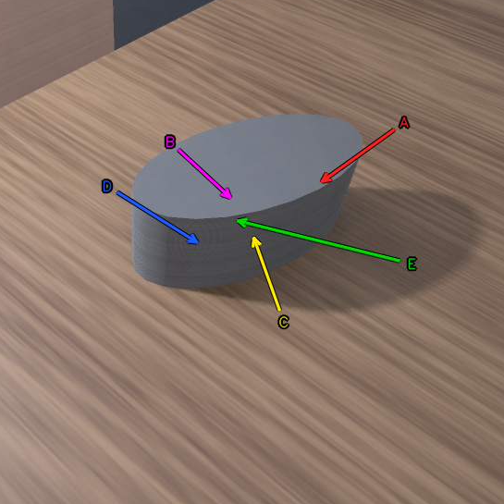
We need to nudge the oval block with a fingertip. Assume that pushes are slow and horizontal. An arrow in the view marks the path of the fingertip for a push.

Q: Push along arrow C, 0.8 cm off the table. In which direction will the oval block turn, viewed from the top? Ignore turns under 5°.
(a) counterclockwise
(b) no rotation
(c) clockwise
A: b
